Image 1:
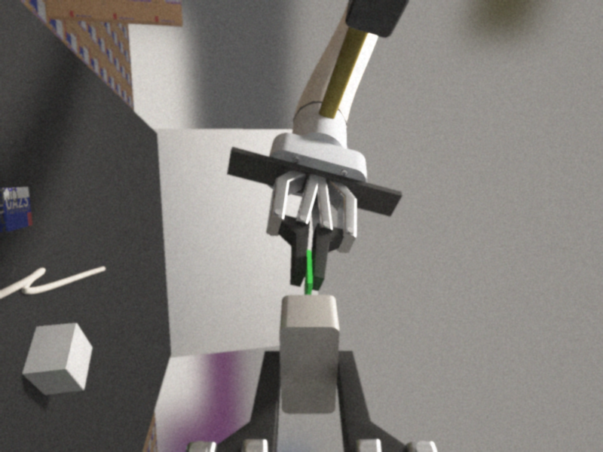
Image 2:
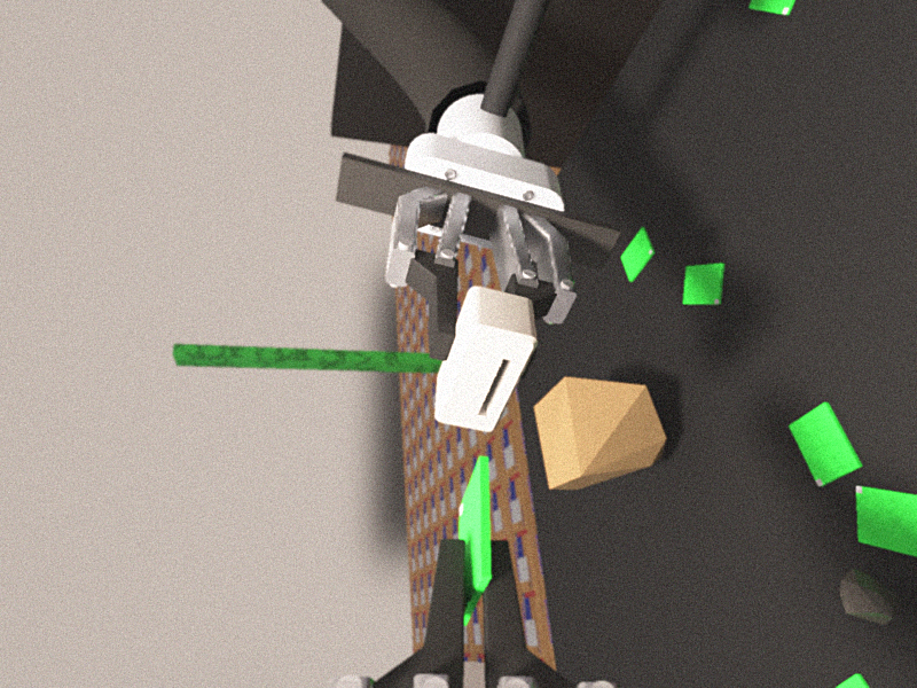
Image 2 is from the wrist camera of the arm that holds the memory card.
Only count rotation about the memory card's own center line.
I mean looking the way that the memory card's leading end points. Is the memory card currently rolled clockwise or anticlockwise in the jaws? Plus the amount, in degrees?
12 deg clockwise
